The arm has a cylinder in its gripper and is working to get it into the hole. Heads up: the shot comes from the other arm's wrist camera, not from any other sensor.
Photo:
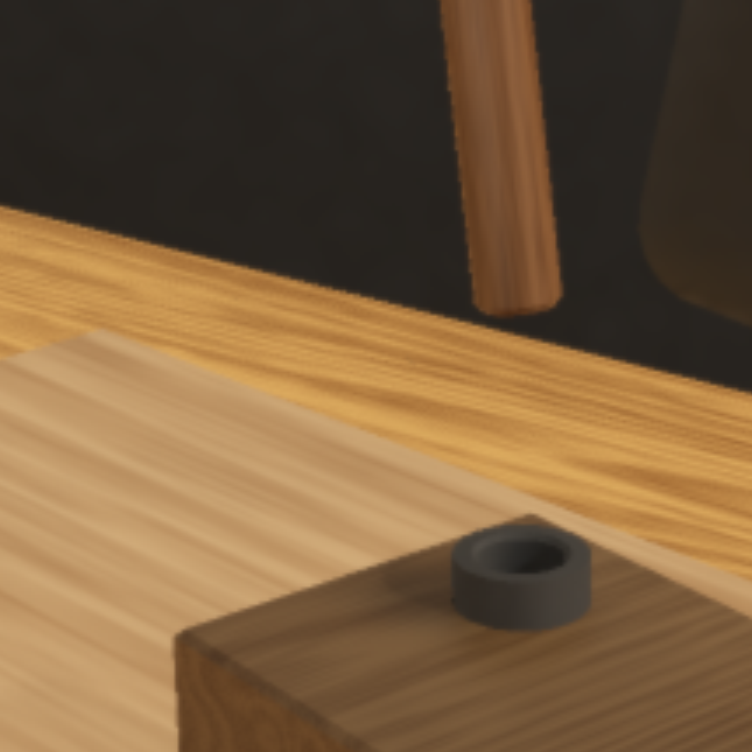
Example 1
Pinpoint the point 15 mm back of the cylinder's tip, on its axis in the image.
(501, 147)

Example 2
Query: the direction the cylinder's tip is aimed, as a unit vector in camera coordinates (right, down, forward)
[0.13, 0.97, 0.21]

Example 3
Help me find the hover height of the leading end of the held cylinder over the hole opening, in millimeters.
25.4 mm

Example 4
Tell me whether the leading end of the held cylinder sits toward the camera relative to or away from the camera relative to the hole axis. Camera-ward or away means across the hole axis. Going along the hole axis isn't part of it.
toward

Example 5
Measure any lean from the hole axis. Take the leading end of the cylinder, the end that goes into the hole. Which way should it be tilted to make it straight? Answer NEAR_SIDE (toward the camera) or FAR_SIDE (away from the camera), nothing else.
FAR_SIDE

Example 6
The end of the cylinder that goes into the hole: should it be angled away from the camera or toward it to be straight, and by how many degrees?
Away from the camera, 7°

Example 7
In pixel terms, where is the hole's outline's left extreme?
(476, 552)

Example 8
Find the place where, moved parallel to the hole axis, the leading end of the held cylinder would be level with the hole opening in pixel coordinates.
(518, 558)

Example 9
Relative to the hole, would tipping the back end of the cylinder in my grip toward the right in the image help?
Yes

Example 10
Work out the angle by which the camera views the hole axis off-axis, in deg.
65°

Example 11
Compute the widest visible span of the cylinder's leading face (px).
70 px

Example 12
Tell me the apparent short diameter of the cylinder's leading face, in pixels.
14 px

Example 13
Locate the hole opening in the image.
(521, 552)

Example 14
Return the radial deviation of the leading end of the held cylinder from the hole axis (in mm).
1.3 mm
